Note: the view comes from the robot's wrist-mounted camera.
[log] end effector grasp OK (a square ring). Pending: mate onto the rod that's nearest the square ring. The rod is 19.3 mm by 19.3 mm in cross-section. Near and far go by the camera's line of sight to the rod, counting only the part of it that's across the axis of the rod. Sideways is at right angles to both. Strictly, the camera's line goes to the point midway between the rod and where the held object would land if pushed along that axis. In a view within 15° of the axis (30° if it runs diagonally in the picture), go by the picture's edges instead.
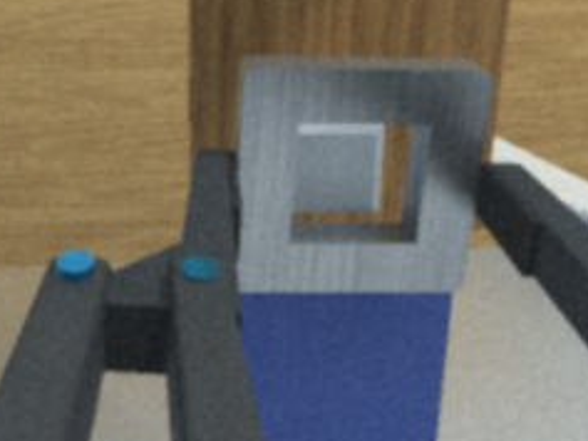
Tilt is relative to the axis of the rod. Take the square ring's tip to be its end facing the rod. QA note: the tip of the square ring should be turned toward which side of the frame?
Right
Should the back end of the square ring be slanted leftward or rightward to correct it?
It should be slanted leftward.
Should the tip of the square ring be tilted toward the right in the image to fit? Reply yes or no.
yes
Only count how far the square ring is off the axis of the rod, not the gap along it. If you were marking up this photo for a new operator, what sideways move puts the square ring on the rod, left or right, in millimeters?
Left, 2.6 mm
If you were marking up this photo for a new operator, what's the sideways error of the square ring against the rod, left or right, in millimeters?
Right, 2.6 mm
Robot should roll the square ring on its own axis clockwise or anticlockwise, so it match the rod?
anticlockwise
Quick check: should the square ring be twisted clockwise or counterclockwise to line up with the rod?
counterclockwise
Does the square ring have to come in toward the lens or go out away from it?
out
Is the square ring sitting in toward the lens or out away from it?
in
